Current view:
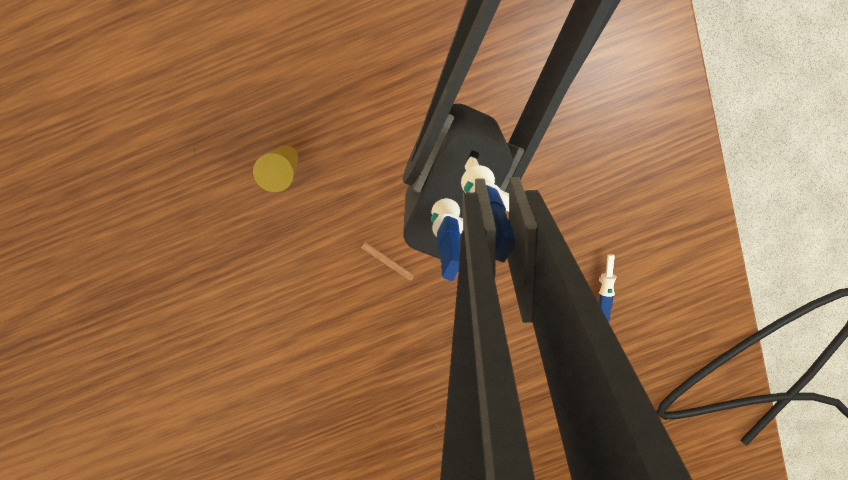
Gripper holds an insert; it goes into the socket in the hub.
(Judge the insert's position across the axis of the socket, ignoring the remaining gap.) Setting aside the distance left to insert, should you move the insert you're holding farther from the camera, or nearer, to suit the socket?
Farther
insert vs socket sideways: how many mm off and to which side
1 mm, left
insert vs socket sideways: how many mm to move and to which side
1 mm, right
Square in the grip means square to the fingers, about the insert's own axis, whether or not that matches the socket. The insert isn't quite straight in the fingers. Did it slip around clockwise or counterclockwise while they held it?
It slipped around clockwise, 30 degrees.
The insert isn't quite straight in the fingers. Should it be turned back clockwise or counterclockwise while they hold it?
It should be turned back counterclockwise, 30 degrees.
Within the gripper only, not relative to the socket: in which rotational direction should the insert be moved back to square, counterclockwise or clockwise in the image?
Counterclockwise
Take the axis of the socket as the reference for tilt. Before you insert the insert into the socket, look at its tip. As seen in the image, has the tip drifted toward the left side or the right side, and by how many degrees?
The left side, 3 degrees
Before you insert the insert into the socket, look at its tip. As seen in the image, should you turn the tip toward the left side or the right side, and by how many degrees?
The right side, 3 degrees
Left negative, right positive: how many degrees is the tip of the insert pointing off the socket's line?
-3°
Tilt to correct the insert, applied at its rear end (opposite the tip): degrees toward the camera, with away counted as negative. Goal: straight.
2°
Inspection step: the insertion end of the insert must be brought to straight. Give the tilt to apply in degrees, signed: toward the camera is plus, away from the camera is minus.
-2°
